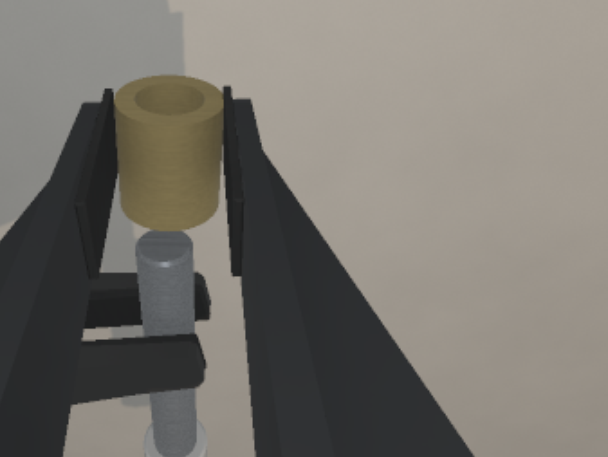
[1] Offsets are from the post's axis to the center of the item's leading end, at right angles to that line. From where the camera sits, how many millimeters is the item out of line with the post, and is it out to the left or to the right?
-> 1 mm, to the right

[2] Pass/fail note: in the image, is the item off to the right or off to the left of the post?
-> Off to the right

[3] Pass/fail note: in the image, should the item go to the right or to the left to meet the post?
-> To the left

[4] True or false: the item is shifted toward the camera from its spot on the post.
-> False

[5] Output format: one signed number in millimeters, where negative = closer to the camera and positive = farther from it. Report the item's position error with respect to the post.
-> 3

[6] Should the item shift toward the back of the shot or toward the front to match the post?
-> Toward the front

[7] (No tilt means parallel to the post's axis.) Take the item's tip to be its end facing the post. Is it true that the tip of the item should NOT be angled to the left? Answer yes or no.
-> yes
